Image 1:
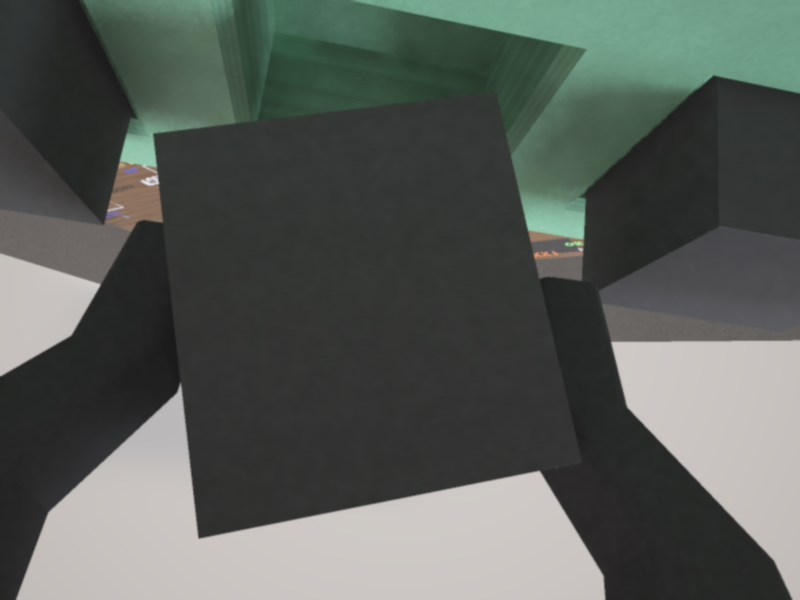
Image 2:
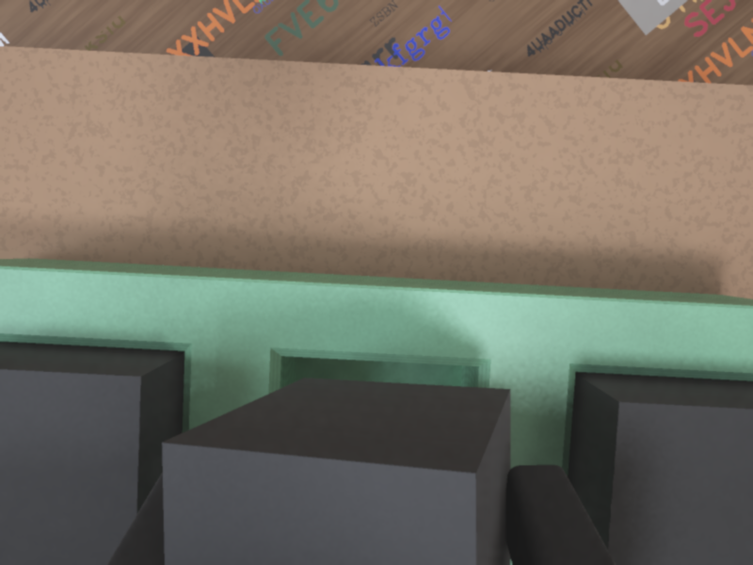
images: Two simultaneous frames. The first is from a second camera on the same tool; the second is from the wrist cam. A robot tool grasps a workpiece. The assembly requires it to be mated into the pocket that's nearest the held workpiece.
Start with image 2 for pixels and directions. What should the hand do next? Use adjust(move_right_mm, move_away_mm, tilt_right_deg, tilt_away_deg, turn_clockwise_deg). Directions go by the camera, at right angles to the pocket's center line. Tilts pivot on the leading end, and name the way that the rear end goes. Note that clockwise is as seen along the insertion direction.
adjust(-5.3, -0.7, 17, 2, 4)
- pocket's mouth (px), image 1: (379, 111)
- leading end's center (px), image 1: (333, 180)
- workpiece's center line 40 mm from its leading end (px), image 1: (380, 459)
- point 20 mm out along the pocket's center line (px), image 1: (362, 235)
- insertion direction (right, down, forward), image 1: [0.12, -0.96, 0.25]
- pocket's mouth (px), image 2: (374, 461)
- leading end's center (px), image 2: (402, 488)
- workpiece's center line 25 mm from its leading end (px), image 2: (358, 550)
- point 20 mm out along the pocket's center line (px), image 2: (374, 503)
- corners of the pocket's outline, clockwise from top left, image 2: (279, 357), (480, 368), (468, 563), (271, 552)
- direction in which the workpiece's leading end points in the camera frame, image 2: [0.30, -0.04, 0.95]
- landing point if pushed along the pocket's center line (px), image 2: (400, 463)
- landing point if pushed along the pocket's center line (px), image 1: (344, 104)
